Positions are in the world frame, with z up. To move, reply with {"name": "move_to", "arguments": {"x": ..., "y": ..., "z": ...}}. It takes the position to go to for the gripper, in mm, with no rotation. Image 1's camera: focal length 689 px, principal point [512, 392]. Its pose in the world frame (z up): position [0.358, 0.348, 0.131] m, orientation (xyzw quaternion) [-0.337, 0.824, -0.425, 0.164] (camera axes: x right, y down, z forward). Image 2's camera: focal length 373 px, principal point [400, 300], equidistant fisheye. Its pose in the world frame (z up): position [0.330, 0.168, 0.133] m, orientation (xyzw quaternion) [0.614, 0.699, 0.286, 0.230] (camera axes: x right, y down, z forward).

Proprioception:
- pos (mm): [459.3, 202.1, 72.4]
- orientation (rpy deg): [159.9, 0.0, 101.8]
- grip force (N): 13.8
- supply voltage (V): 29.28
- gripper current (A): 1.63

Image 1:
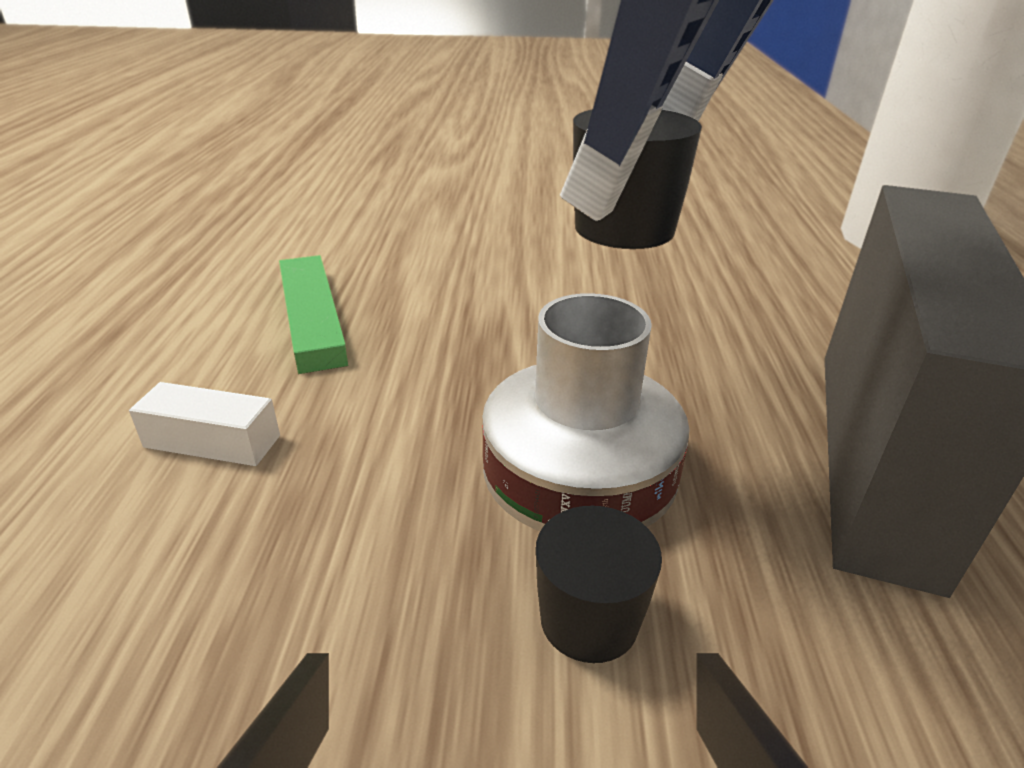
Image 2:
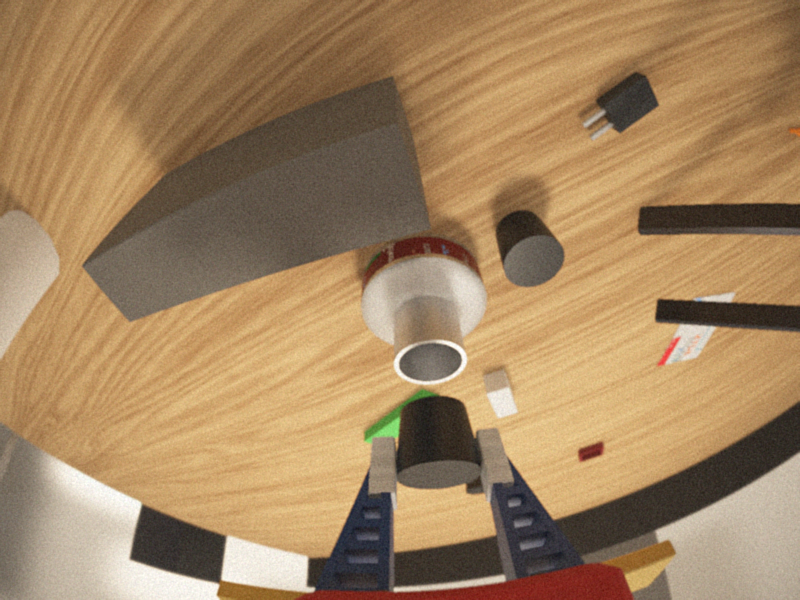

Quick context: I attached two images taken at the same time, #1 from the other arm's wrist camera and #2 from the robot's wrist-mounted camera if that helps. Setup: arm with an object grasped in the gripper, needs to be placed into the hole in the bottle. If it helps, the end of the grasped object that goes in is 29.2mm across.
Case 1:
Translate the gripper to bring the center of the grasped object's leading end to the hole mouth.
{"name": "move_to", "arguments": {"x": 464.3, "y": 204.5, "z": 43.6}}

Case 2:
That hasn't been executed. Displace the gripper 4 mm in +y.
{"name": "move_to", "arguments": {"x": 459.3, "y": 206.1, "z": 72.4}}
